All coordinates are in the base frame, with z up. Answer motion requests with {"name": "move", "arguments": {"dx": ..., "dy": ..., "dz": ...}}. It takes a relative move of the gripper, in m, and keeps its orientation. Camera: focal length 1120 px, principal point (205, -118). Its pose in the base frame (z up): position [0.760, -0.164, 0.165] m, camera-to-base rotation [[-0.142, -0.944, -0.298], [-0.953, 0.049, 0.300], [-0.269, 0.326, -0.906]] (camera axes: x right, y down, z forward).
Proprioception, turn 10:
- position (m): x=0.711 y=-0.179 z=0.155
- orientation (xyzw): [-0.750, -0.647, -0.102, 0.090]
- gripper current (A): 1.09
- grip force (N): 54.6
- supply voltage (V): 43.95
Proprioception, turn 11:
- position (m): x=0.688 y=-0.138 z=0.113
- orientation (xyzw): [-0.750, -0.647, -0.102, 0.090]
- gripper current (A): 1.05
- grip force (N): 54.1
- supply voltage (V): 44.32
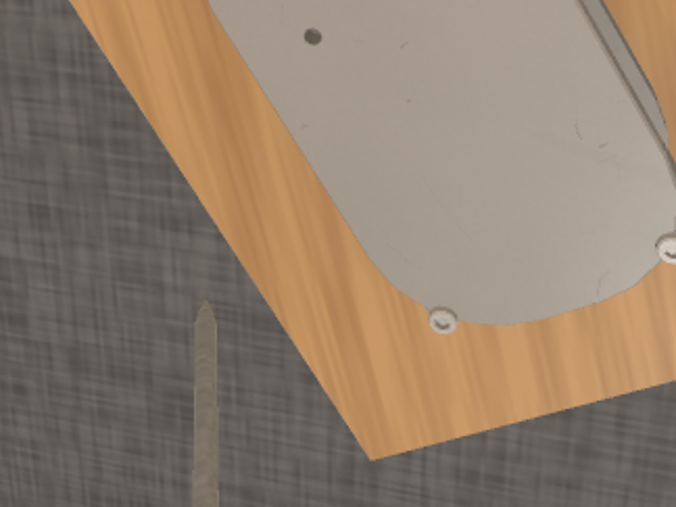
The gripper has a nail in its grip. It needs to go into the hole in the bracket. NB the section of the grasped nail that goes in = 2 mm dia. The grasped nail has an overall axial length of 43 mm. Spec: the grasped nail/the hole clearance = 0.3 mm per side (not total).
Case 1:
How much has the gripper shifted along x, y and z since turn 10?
x=-0.023 y=0.041 z=-0.042

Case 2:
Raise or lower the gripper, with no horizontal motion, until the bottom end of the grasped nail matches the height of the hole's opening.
{"name": "move", "arguments": {"dx": 0.000, "dy": 0.000, "dz": -0.057}}

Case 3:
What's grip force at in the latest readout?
54.1 N
